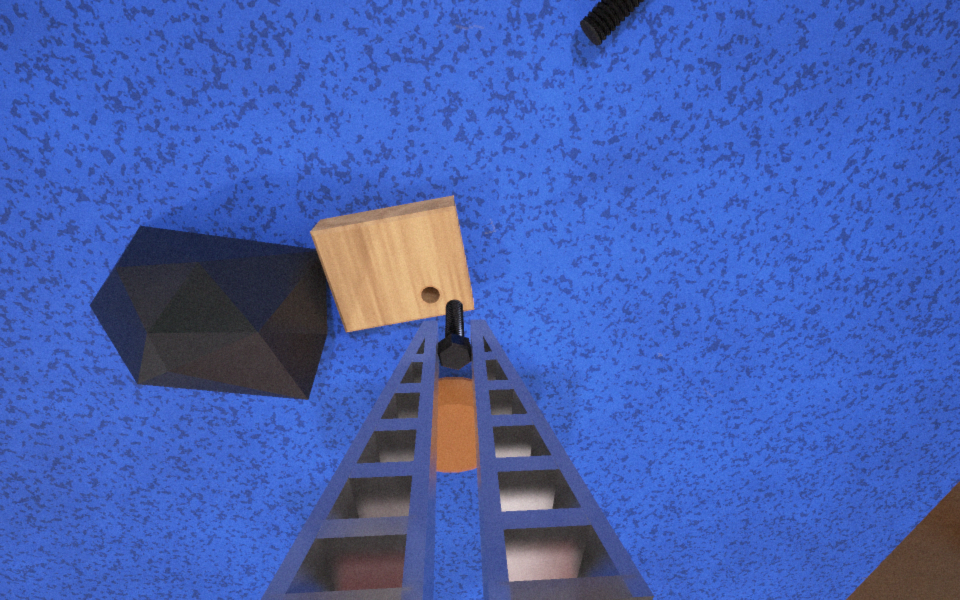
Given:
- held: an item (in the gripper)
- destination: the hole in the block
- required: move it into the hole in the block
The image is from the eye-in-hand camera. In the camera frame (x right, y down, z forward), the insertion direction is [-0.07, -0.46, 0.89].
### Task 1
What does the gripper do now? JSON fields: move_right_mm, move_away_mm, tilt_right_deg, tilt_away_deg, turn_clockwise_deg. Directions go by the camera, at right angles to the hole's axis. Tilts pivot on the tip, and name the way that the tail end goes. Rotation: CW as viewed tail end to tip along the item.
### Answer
{"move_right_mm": -8.7, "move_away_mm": 7.9, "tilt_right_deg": 0, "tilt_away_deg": -7, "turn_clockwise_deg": 0}

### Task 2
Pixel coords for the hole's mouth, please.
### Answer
(430, 296)

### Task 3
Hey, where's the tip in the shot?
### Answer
(454, 306)

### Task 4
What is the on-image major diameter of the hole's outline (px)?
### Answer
19

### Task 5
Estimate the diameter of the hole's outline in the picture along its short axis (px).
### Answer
17

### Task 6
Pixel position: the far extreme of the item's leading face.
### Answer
(454, 313)

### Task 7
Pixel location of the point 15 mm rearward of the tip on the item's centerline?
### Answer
(454, 334)

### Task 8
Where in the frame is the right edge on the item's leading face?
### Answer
(463, 306)

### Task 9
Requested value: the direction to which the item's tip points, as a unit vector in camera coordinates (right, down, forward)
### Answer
[-0.05, -0.56, 0.82]

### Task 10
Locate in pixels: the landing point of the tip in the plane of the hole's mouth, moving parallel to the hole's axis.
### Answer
(453, 278)

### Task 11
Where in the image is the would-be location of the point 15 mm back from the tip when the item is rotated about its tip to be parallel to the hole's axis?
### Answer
(455, 329)

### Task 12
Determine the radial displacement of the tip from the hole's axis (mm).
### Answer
11.7

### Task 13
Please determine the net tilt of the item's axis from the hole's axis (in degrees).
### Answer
7
